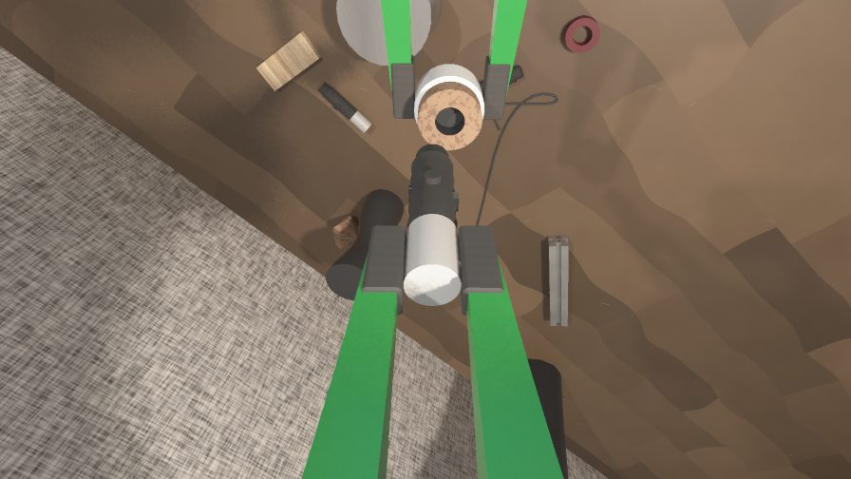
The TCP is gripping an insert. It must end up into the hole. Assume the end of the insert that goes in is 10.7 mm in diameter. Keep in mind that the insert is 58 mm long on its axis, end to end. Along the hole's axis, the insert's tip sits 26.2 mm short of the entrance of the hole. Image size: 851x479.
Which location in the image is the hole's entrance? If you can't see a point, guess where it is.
[450, 121]
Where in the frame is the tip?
[432, 158]
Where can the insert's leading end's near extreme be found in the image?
[431, 143]
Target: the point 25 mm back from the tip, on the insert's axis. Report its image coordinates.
[432, 202]
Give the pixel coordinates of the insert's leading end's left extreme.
[416, 159]
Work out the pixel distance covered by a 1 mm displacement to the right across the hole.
2.8
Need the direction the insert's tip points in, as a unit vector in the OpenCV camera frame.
[0.01, -0.62, 0.78]
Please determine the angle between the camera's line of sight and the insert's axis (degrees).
29
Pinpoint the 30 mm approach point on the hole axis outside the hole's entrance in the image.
[452, 162]
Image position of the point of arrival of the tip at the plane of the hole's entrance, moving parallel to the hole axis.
[432, 123]
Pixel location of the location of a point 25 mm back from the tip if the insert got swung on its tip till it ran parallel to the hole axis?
[432, 202]
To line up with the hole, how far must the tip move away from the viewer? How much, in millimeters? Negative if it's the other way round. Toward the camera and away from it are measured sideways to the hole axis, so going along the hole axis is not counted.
-0.2
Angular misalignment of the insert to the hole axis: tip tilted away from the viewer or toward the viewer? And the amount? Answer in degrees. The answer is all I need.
0°
